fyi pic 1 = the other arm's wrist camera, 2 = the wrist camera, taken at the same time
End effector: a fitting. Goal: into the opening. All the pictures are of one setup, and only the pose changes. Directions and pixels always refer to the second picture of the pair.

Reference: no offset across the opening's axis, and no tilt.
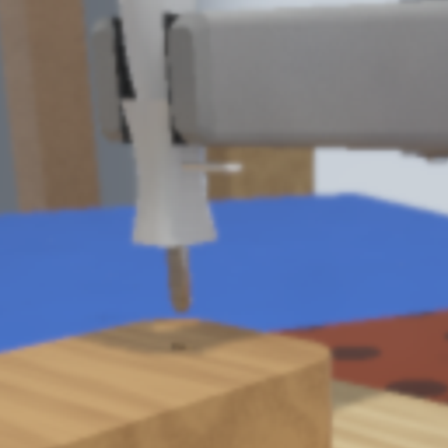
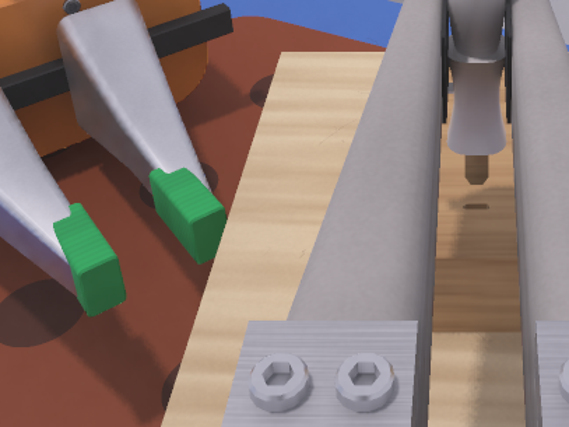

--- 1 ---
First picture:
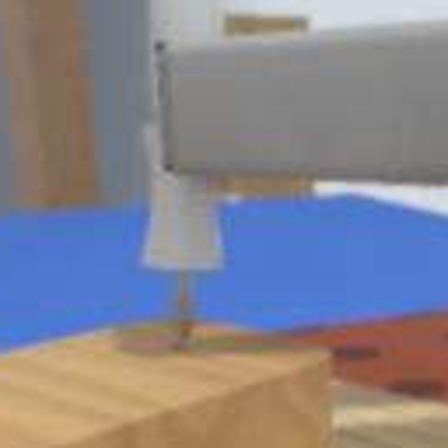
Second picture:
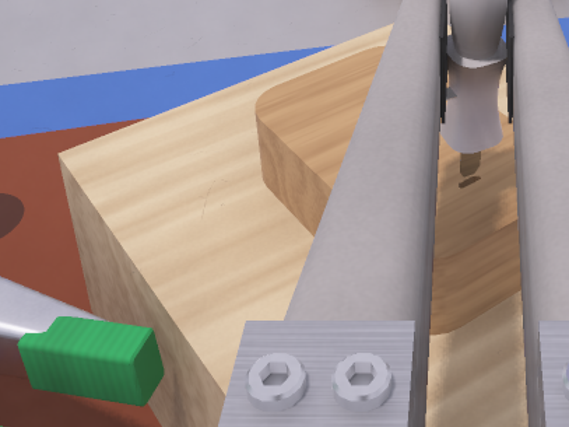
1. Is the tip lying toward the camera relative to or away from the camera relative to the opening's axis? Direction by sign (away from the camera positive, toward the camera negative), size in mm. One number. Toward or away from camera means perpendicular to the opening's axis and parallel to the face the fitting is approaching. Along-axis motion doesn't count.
0.1
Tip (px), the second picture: (468, 174)
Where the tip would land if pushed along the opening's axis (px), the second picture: (468, 180)

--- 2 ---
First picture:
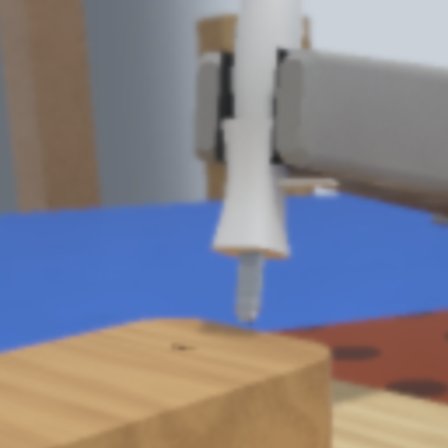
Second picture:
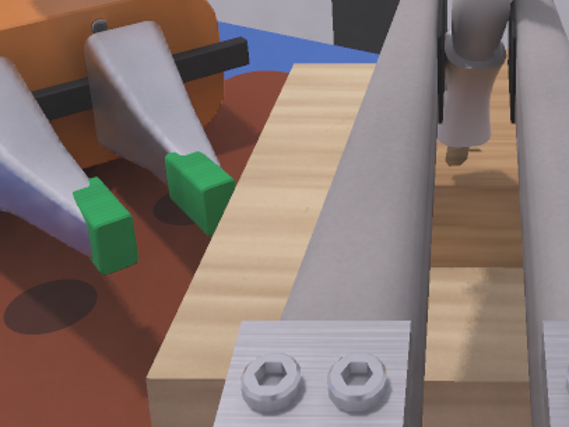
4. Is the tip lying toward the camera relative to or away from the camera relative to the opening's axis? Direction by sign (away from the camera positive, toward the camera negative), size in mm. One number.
-10.2
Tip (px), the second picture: (454, 164)
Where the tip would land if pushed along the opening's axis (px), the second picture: (454, 175)

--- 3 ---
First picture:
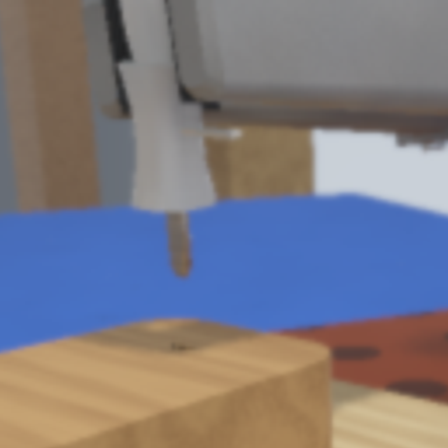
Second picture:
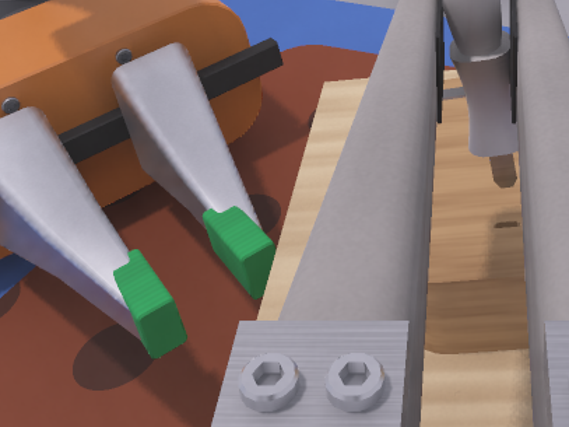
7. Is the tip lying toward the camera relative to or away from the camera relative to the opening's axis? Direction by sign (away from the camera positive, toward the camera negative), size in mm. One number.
-1.7
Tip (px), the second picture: (507, 186)
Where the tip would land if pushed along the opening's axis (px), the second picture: (513, 229)
